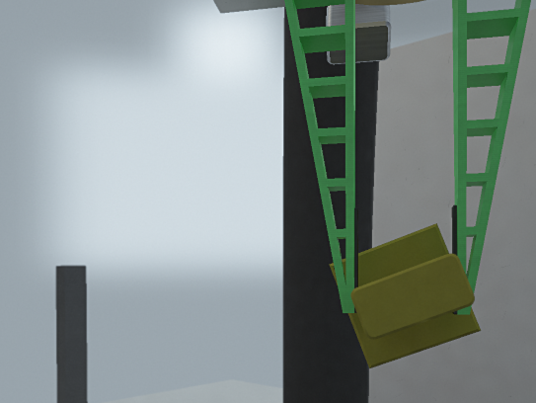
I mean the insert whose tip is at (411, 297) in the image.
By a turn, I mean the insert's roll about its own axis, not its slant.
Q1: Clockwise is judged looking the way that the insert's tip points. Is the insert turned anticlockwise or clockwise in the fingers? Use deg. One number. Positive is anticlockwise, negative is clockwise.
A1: -21

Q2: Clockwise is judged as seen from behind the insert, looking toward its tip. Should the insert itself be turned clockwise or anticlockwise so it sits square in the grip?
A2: anticlockwise
